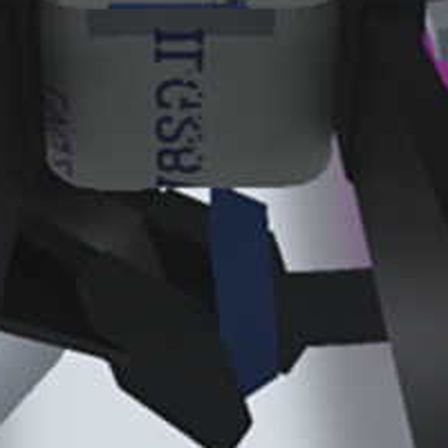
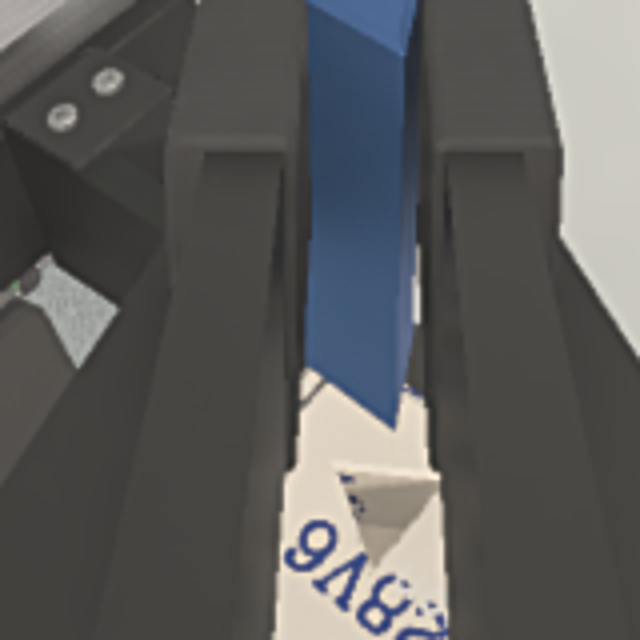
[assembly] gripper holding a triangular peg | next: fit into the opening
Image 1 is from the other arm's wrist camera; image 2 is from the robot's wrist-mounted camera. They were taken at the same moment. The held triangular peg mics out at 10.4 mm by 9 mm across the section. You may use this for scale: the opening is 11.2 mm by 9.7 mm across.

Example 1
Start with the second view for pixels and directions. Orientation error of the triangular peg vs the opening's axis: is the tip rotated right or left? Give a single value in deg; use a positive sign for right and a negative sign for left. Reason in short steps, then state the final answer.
Tip at (371, 381)
30 mm back along its center line: (374, 144)
If it were straight, that would be at (322, 145)
The difference has a component of 50.4 px right
At about 12.49 px/mm, that's 50.4 / 12.49 = 4.0 mm
Its rear end leans asin(4.0 / 30) = 8° that way, so its tip points left
So: -8
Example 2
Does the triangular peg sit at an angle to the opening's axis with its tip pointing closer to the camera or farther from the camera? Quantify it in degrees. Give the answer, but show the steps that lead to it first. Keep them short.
If it were straight, the triangular peg would be seen about 37° from end-on
It's seen about 36° from end-on
Its rear end leans 37 - 36 = 1° closer to the camera, so its tip points farther from the camera
So: farther, 1 deg
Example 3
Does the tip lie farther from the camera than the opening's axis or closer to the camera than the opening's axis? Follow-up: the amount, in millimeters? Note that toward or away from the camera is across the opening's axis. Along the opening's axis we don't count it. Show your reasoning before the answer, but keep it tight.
The second view: tip at (371, 381), opening at (384, 502)
The first view: tip at (228, 202), opening at (233, 101)
Let g be the gap along the axis, d the offset away from the second view's camera, and s the offset to the right in the second view
s ≈ 1.2 mm
In the second view it looks 9.8 mm out along the axis: 0.55 g + 0.84 d - 0.01 s = 9.8
In the first view it looks 14.7 mm out along the axis: 0.77 g + 0.48 d - 0.42 s = 14.7
Solving: g = 21.1 mm, d = -2.1 mm
So: closer, 2.1 mm
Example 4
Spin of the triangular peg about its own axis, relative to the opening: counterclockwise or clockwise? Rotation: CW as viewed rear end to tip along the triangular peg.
counterclockwise
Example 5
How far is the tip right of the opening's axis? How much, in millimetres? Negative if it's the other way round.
1.2
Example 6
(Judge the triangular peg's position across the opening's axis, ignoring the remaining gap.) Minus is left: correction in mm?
-1.2 mm
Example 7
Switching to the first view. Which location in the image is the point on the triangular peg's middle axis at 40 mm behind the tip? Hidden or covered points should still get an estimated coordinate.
(243, 361)
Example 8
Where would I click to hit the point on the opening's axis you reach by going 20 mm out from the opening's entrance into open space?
(231, 209)
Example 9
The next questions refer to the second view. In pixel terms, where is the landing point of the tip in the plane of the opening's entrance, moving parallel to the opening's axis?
(400, 518)
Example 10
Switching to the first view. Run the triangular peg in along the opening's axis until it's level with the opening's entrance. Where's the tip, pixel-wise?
(230, 90)
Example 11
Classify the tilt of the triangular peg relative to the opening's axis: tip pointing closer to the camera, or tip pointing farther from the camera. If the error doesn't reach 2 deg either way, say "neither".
closer
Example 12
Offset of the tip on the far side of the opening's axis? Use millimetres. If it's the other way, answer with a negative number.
2.3
